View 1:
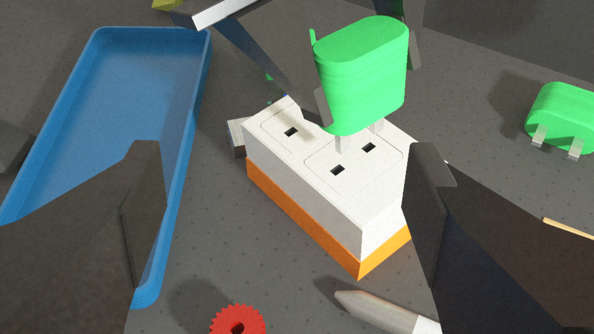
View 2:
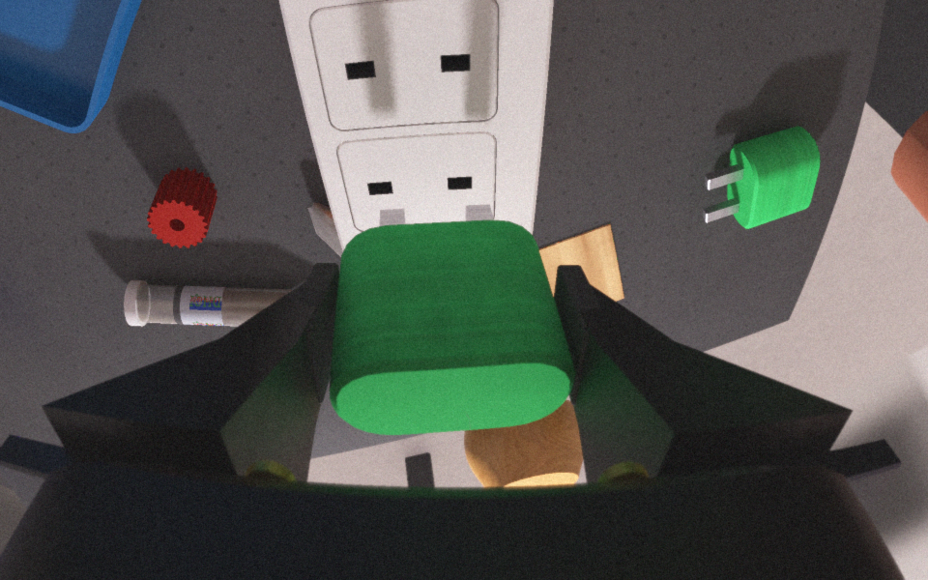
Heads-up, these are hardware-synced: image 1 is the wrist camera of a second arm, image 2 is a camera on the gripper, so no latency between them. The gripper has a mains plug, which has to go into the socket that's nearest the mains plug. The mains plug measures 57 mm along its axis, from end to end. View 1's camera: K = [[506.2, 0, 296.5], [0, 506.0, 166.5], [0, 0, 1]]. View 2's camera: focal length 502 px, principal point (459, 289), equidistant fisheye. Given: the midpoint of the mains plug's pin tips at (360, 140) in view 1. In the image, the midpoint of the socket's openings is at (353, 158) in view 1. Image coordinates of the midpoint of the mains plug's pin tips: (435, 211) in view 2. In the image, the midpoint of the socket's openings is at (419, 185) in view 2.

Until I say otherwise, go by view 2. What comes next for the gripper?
Swing the mains plug's tail end 2.4° left and 5.5° away from the camera, pivoting on its tip. Roll it 2.8° counterclockwise, as seen from its tail end. Move the mains plug 4 mm left. Then push it straight in.
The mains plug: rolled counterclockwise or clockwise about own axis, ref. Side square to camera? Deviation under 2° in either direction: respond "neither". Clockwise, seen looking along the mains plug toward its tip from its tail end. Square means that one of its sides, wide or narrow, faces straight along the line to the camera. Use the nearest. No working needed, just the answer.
clockwise
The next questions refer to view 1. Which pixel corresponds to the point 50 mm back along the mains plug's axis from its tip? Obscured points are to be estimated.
(359, 52)
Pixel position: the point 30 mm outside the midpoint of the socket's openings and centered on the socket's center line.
(354, 116)
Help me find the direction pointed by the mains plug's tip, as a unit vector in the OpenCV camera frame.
[0.09, 0.71, 0.69]
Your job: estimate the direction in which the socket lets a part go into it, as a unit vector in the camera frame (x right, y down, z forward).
[0.06, 0.64, 0.76]
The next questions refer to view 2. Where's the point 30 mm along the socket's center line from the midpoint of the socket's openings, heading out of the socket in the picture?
(419, 267)
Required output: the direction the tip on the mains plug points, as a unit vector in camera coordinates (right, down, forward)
[-0.10, -0.72, 0.69]
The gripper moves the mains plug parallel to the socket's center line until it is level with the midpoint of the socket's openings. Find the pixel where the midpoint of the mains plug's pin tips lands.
(434, 185)
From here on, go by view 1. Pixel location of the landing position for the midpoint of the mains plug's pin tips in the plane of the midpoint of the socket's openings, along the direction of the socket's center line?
(359, 154)
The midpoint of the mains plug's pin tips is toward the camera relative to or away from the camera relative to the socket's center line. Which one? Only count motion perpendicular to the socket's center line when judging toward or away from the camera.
away
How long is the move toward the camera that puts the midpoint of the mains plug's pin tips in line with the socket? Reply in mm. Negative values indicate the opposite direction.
3
